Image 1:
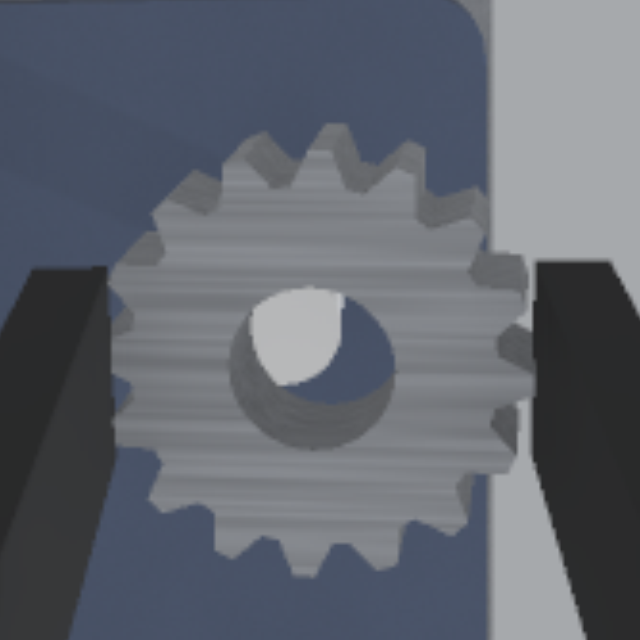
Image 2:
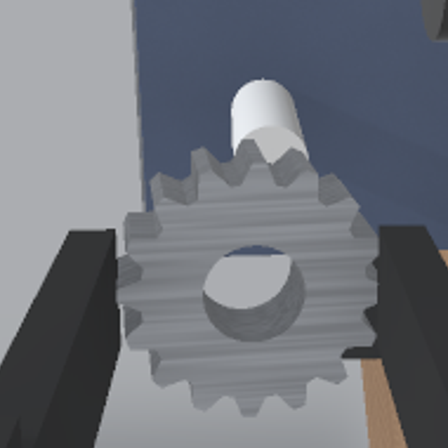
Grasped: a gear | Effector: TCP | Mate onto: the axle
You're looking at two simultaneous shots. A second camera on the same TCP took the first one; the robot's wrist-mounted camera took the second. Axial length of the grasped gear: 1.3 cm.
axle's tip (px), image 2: [271, 162]
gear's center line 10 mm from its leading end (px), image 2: [251, 287]
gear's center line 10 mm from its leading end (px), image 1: [315, 360]
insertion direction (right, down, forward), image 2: [-0.01, -0.34, 0.94]
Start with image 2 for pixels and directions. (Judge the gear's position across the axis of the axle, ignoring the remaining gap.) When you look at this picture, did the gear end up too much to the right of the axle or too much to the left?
left
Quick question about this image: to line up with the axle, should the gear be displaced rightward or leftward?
It should be displaced rightward.
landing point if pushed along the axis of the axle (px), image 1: [331, 256]
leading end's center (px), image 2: [243, 263]
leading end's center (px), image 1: [328, 329]
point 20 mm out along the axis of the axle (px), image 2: [276, 196]
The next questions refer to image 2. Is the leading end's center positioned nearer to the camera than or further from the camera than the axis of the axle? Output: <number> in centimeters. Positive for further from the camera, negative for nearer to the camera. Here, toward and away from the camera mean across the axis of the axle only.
0.7
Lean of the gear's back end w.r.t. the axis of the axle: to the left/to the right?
right
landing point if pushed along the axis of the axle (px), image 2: [240, 206]
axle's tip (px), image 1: [282, 327]
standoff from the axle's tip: 2.9 cm
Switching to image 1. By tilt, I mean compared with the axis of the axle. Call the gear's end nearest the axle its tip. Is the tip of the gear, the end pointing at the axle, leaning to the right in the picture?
Yes
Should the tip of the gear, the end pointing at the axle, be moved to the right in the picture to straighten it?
No
